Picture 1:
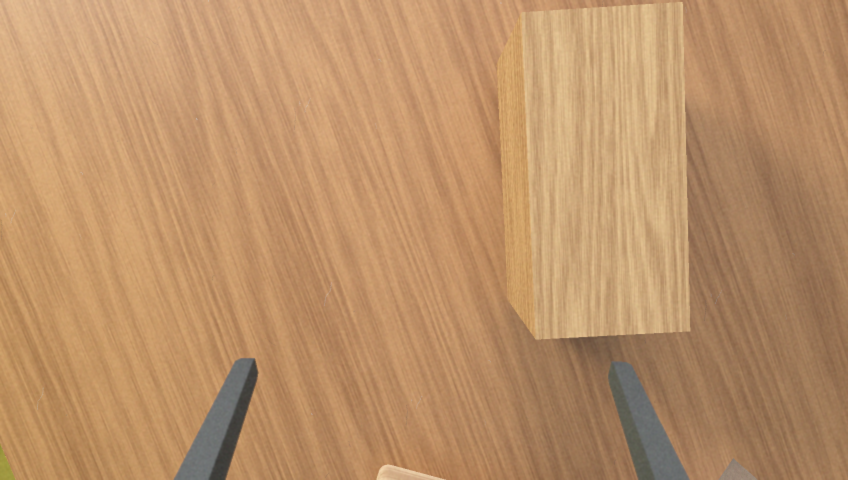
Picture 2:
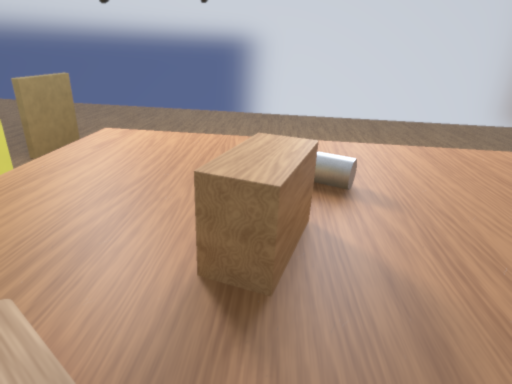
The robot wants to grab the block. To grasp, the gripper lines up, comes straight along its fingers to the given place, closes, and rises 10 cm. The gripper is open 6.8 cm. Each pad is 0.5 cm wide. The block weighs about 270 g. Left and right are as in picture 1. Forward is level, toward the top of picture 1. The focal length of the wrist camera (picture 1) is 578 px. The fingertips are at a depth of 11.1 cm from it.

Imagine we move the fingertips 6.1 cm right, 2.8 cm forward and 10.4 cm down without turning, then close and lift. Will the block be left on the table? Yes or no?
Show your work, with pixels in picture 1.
Open fingertips: [505, 206] and [691, 208]
Their height above the table: 6.2 cm
Way in: clear.
The fingers overlap it by 1.8 cm from their tips.
Width at the pads: 5.4 cm
Once gripped, the pads press on it head-on.
Weight: about 270 g
Center of mass: [579, 178]
The pads can hold that.
Answer: No

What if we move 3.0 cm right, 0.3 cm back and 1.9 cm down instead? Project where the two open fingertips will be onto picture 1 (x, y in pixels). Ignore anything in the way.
[413, 353] and [715, 356]

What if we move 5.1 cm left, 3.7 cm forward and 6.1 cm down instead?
[144, 181] and [373, 182]

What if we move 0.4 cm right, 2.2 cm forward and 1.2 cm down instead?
[292, 247] and [615, 249]
